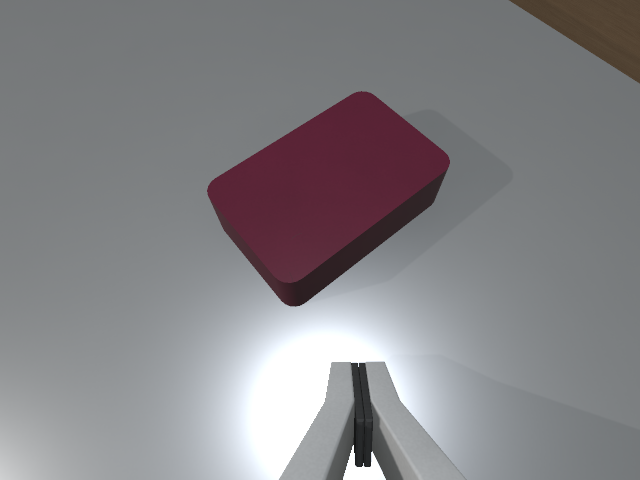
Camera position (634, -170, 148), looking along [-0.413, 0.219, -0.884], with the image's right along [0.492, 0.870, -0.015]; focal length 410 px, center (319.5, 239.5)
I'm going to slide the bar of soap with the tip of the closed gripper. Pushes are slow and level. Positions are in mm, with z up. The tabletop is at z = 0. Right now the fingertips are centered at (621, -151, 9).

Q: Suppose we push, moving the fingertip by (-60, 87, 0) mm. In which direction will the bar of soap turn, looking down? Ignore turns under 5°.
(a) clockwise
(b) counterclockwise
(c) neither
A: b

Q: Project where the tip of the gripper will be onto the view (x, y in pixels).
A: (454, 151)

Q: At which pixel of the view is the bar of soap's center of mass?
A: (330, 192)

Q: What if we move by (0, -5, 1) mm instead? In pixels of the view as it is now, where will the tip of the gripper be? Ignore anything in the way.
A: (345, 390)
